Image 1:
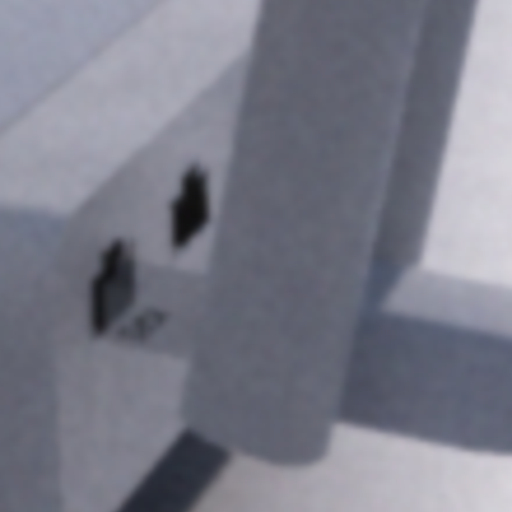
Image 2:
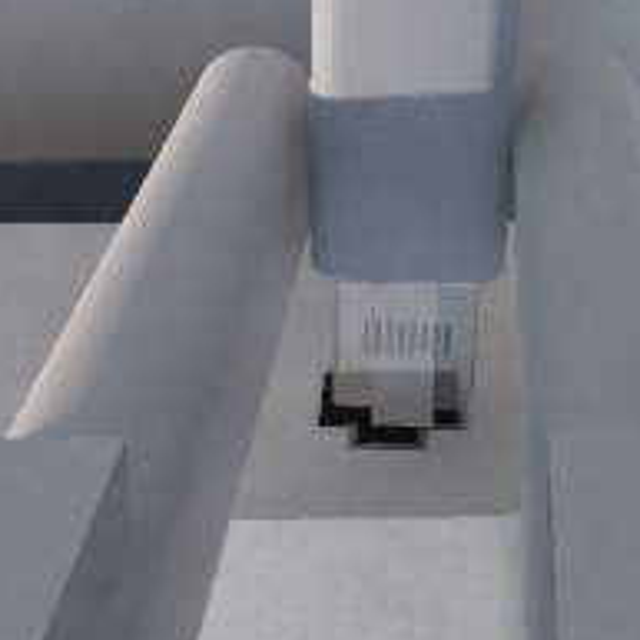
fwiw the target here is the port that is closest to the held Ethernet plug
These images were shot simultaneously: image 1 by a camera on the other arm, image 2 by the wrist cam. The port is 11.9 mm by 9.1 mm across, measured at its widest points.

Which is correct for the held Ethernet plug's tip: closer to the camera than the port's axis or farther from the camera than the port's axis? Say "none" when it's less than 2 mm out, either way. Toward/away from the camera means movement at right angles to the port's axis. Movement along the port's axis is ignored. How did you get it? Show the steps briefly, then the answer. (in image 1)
Image 1: leading end at [126, 293], port at [114, 291]
Image 2: leading end at [404, 384], port at [390, 397]
Let g be the gap along the axis, d the offset away from image 1's camera, and s the offset downward in image 1
s ≈ 0.0 mm
In image 1 it looks 1.4 mm out along the axis: 0.93 g + 0.37 d = 1.4
In image 2 it looks 1.3 mm across the axis (right is positive): -0.85 d + 0.52 s = 1.3
Solving: g = 2.1 mm, d = -1.5 mm
=> none
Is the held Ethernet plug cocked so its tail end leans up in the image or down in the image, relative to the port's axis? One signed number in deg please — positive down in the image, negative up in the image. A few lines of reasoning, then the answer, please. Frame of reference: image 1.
Leading end at [126, 293]
30 mm back along its center line: [375, 344]
If it were straight, that would be at [381, 327]
The difference has a component of 17.2 px down in the image
At about 9.52 px/mm, that's 17.2 / 9.52 = 1.8 mm
Its tail end leans asin(1.8 / 30) = 3° that way, so its leading end points up in the image
=> 3
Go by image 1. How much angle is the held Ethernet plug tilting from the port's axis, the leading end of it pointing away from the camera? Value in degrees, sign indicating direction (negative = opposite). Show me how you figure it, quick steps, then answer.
If it were straight, the held Ethernet plug would be seen about 68° from end-on
It's seen about 66° from end-on
Its tail end leans 68 - 66 = 2° closer to the camera, so its leading end points farther from the camera
=> 2
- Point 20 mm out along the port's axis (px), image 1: [281, 314]
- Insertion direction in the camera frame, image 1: [-0.94, -0.04, 0.35]
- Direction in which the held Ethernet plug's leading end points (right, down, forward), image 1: [-0.91, -0.09, 0.40]
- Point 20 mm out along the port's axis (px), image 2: [379, 205]
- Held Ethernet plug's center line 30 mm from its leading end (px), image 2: [415, 73]
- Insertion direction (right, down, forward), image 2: [0.01, 0.89, 0.46]
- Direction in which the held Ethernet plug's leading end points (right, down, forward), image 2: [-0.05, 0.90, 0.43]
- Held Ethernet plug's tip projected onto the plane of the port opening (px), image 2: [405, 403]
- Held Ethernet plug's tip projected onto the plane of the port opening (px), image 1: [109, 291]
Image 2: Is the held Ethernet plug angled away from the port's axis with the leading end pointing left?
Yes
